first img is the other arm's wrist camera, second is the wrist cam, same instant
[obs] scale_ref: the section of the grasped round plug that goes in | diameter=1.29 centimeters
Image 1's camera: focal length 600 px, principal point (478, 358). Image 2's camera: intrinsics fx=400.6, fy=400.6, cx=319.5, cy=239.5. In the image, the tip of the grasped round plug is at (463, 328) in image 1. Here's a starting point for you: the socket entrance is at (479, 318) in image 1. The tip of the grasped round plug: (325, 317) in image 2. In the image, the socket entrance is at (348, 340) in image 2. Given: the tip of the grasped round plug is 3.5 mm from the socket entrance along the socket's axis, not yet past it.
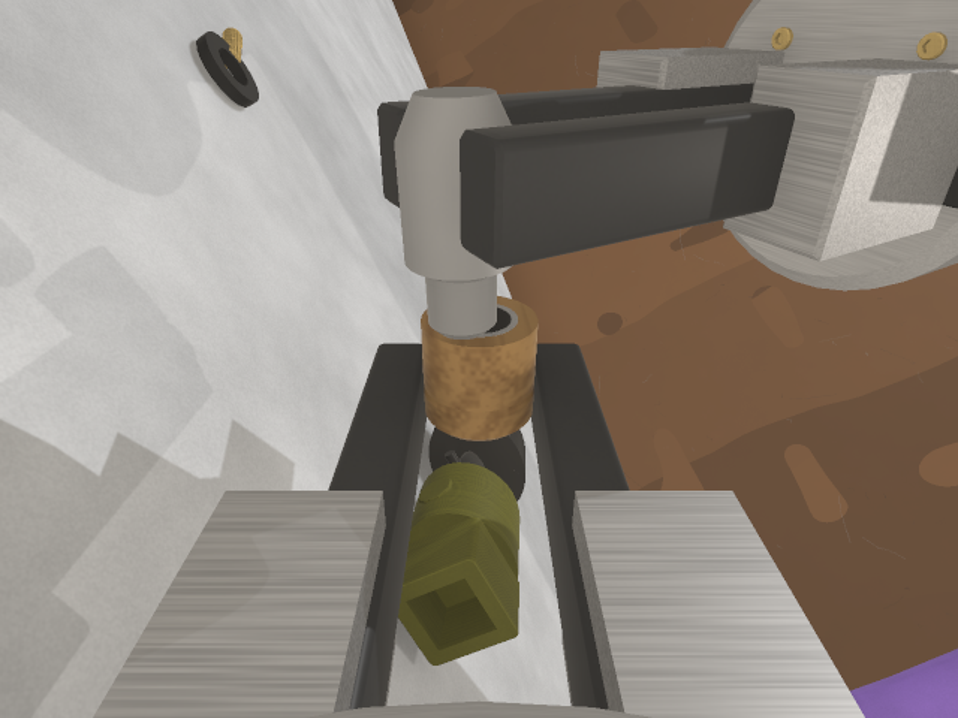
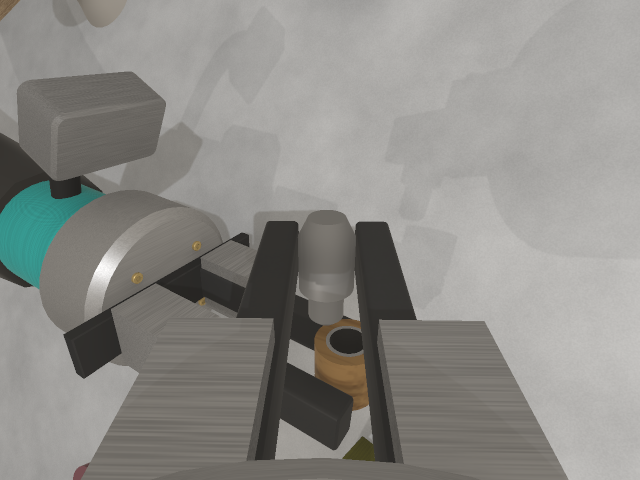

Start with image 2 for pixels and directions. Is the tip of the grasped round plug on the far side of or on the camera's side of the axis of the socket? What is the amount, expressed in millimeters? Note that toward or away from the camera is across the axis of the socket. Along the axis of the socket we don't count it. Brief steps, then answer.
Image 2: tip at (325, 317), socket at (348, 340)
Image 1: tip at (463, 328), socket at (479, 318)
Let g be the gap along the axis, d the offset away from image 2's camera, and s the offset to the right in image 2
s ≈ -8.3 mm
In image 2 it looks 7.7 mm out along the axis: 0.74 g + 0.67 d + 0.02 s = 7.7
In image 1 it looks -1.8 mm out along the axis: 0.89 g - 0.21 d + 0.4 s = -1.8
Solving: g = 3.6 mm, d = 7.8 mm
So: Far side, 7.8 mm
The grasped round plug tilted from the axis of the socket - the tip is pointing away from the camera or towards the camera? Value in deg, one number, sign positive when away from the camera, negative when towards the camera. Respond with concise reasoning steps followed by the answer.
Tip at (325, 317)
30 mm back along its center line: (326, 246)
If it were straight, that would be at (326, 247)
The difference has a component of 1.1 px away from the camera
At about 1.42 px/mm, that's 1.1 / 1.42 = 0.8 mm
Its rear end leans asin(0.8 / 30) = 2° that way, so its tip points towards the camera
So: -2
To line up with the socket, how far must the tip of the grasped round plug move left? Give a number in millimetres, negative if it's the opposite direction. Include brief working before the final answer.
Tip at (325, 317), socket at (348, 340)
Gap along the axis ≈ 3.5 mm
Pushed straight in, it lands at (325, 325)
Its miss has a component of 22.5 px left
Scale that way ≈ 2.71 px/mm
Offset = 22.5 / 2.71 = 8.3 mm
So: -8.3
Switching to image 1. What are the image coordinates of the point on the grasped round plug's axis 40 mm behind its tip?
(454, 99)
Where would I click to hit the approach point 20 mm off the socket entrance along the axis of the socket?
(480, 224)
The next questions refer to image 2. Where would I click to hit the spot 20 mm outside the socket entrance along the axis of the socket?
(350, 295)
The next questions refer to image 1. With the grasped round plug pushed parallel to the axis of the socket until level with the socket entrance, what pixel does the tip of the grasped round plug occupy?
(463, 344)
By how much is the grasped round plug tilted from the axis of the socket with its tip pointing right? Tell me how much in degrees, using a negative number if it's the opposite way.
1
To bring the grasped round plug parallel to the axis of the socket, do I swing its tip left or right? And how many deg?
Left, 1 degree
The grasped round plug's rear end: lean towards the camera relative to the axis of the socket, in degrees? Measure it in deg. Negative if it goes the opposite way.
1
